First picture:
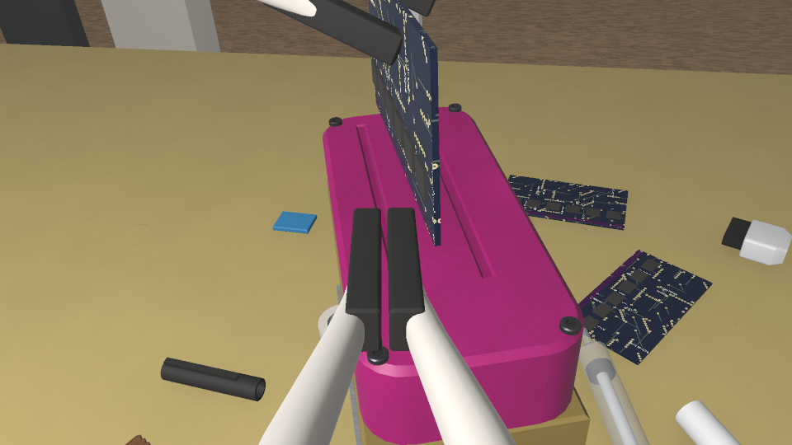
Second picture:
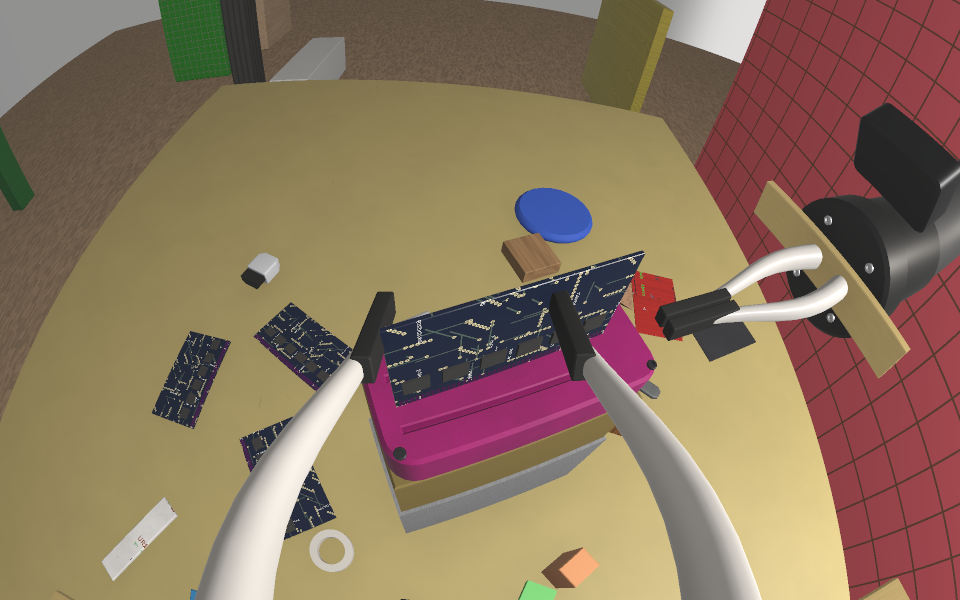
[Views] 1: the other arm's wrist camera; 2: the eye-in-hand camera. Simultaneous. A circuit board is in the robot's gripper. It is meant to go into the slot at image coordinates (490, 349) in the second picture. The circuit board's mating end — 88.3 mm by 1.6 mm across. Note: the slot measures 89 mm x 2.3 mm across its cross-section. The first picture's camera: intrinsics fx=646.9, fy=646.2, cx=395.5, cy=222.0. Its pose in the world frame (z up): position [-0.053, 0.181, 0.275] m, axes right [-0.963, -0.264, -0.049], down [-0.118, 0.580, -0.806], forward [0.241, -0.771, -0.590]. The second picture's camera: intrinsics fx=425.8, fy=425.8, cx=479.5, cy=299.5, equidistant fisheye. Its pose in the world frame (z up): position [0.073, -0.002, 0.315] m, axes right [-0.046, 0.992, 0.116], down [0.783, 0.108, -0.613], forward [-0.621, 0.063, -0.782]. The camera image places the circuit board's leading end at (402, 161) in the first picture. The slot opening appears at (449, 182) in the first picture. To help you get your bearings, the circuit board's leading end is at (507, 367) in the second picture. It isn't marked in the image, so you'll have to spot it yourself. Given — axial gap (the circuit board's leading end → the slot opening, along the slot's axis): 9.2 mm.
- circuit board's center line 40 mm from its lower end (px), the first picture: (395, 28)
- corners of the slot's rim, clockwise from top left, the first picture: (419, 120), (425, 119), (491, 271), (482, 272)
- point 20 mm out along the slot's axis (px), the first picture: (449, 124)
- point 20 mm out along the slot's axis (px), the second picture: (498, 322)
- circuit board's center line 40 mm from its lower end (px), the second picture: (524, 304)
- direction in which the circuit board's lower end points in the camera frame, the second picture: [-0.08, 0.61, 0.79]
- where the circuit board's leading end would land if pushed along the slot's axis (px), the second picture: (503, 378)
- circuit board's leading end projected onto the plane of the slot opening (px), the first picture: (403, 187)
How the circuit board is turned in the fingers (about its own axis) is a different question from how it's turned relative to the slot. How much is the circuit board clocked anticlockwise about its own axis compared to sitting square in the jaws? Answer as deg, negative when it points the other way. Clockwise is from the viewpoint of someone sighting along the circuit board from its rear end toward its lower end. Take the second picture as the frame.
22
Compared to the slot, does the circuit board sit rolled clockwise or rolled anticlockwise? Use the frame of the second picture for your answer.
anticlockwise
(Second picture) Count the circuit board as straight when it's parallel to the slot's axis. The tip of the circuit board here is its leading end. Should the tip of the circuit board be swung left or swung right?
It should be swung left.
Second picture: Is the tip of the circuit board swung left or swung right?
It's swung right.
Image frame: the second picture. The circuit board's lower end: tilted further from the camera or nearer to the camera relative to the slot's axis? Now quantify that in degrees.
further, 1°
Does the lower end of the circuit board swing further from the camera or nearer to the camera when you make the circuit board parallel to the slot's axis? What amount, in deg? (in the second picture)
nearer, 1°
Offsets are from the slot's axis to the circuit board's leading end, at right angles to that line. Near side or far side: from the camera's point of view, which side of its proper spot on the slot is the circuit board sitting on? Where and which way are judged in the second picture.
Near side
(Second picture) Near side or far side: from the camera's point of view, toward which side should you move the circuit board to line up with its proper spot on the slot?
Far side
